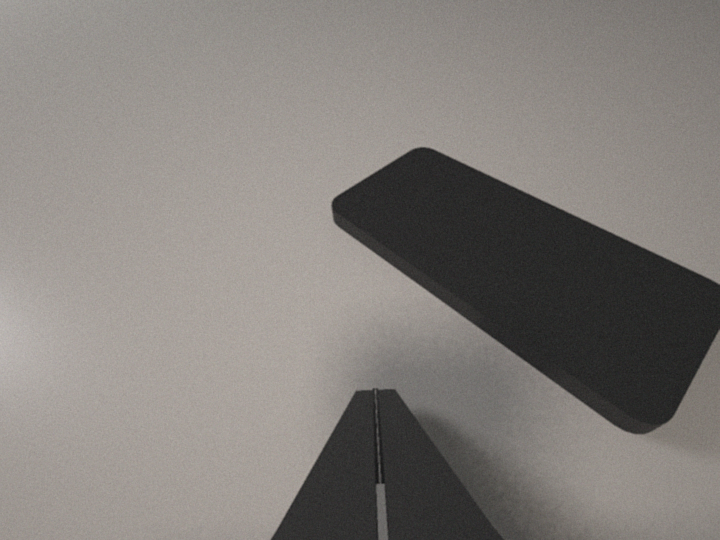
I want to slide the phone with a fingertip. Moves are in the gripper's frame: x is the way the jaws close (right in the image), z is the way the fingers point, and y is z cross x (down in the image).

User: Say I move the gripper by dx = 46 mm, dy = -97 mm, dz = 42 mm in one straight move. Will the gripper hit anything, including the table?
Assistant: No

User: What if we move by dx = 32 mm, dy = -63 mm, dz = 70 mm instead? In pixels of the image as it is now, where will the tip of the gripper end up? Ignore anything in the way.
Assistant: [434, 200]

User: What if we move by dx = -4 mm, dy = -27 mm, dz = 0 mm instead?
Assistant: [358, 308]
